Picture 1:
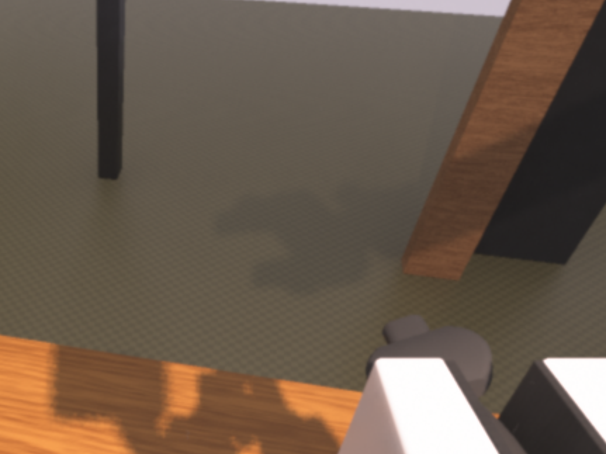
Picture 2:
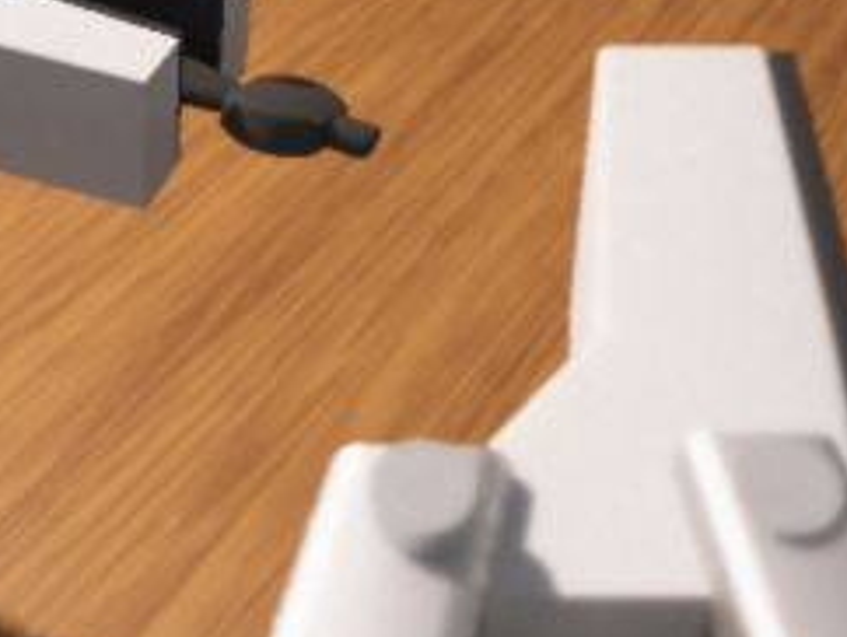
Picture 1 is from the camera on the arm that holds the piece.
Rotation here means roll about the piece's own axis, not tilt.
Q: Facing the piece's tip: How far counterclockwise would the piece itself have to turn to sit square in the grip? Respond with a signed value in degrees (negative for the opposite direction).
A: 25
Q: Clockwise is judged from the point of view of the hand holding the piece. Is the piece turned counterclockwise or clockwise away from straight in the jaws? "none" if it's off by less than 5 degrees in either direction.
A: Counterclockwise
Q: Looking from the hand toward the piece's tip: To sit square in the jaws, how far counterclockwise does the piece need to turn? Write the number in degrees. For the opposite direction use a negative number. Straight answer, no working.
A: -25
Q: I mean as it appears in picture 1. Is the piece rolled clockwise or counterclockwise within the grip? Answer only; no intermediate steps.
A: Counterclockwise
